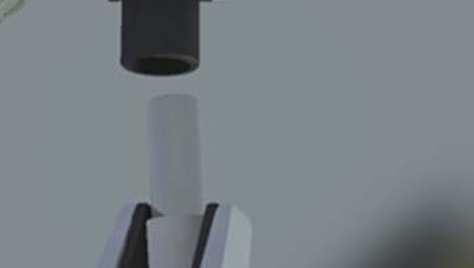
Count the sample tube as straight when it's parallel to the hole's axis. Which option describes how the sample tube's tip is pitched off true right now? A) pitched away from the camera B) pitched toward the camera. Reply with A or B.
A
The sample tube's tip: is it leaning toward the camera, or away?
away
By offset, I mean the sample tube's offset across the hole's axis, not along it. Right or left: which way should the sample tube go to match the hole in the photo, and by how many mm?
Left, 2.3 mm
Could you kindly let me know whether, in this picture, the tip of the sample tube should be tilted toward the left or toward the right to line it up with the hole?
The tip should be tilted toward the right.
